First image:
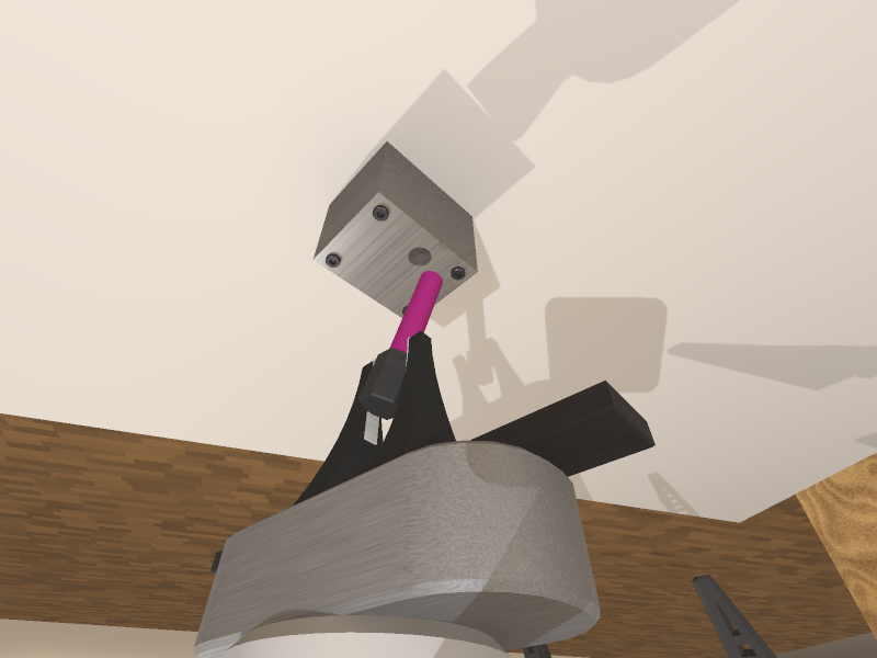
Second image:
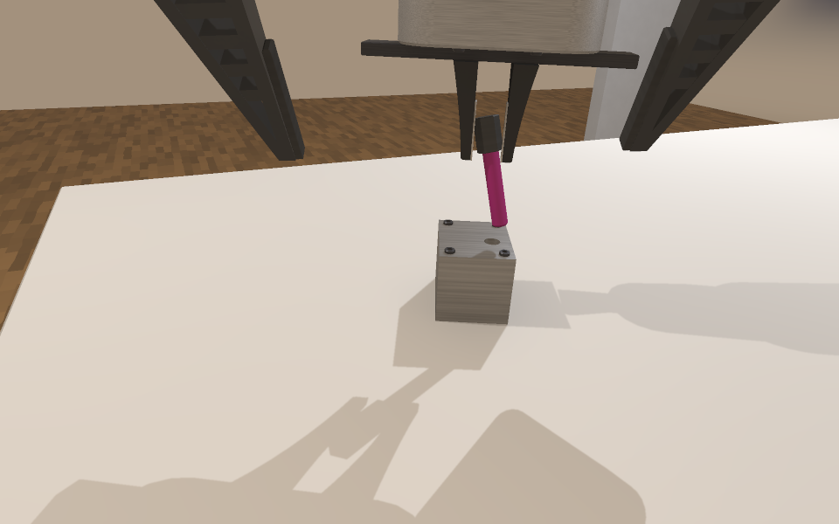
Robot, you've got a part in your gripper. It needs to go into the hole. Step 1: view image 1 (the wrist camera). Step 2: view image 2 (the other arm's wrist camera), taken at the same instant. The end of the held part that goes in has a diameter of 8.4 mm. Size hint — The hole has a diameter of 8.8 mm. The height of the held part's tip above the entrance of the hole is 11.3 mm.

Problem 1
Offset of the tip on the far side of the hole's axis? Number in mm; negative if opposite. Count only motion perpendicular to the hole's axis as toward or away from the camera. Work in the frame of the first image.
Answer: +0.6
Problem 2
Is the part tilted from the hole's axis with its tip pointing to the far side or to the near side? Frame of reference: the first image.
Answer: near side
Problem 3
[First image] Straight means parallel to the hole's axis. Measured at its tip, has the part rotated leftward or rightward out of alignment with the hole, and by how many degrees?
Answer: Rightward, 15°
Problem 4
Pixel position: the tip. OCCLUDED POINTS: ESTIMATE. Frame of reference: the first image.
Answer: (432, 277)
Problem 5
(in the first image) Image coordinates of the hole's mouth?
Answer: (419, 256)
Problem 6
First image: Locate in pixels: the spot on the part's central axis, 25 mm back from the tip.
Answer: (412, 327)
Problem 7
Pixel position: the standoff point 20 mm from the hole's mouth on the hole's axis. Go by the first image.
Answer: (418, 291)
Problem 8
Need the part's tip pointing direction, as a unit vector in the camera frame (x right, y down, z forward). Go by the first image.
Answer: [0.26, -0.72, 0.64]
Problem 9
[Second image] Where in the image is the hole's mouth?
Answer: (492, 241)
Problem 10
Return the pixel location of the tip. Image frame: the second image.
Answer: (500, 225)
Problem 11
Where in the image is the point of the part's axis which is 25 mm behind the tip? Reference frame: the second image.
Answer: (494, 179)
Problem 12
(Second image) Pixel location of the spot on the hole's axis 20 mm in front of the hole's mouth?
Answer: (495, 207)
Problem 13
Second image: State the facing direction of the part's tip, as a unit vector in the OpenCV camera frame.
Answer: [0.17, 0.94, 0.29]
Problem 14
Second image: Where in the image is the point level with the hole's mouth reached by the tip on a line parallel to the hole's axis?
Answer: (498, 244)
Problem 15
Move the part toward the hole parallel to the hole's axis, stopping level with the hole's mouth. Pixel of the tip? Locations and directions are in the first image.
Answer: (432, 258)
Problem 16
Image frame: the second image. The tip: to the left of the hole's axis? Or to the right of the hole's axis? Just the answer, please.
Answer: right
